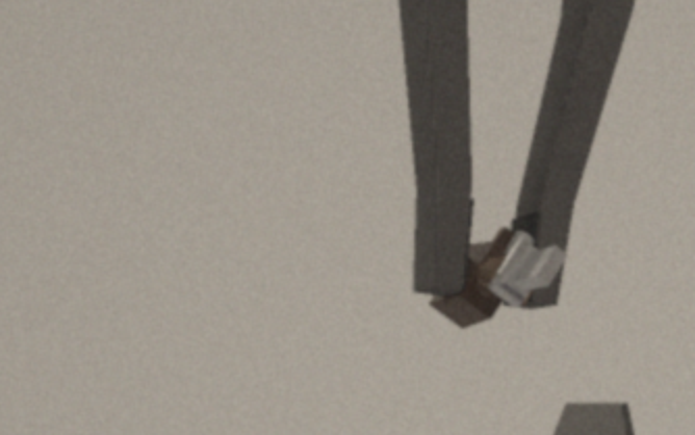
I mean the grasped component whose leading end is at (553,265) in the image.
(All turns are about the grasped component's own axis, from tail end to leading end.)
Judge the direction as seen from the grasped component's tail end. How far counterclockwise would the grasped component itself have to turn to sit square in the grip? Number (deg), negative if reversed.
-28
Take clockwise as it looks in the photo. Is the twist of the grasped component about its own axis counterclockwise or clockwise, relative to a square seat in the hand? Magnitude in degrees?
clockwise, 28 degrees
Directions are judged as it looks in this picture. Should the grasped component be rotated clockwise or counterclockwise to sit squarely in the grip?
counterclockwise
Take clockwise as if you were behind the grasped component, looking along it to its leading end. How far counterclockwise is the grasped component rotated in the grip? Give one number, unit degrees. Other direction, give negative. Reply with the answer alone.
28
